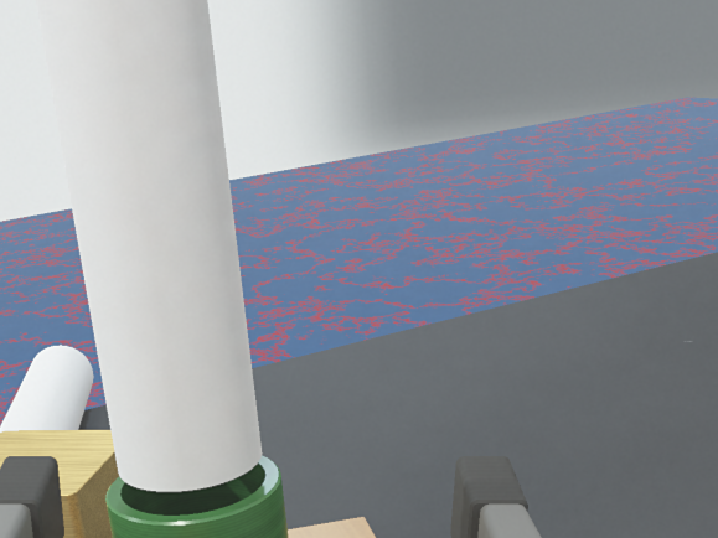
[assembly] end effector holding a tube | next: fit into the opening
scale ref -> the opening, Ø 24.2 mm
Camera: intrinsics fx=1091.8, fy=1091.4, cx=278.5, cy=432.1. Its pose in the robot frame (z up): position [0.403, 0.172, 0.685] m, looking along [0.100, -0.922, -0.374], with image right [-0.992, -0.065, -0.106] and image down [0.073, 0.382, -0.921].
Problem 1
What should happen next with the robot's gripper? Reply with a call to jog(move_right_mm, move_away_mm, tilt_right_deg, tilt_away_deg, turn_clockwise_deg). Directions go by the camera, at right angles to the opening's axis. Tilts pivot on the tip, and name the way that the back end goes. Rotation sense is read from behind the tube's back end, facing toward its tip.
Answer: jog(-0.1, -0.2, 0, 0, 0)
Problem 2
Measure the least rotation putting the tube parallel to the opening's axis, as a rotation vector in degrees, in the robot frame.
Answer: [0, 0, 0]
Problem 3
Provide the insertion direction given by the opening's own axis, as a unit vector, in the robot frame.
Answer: [0.00, 0.00, -1.00]
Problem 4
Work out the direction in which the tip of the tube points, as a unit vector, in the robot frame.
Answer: [0.00, 0.00, -1.00]
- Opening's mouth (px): (193, 482)
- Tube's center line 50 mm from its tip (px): (144, 150)
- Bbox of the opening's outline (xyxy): [120, 452, 265, 515]
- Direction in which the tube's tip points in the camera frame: [0.10, 0.92, 0.38]
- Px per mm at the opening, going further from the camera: 2.5
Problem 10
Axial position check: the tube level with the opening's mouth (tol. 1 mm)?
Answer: No
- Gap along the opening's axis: 3.9 mm
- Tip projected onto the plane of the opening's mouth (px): (193, 481)
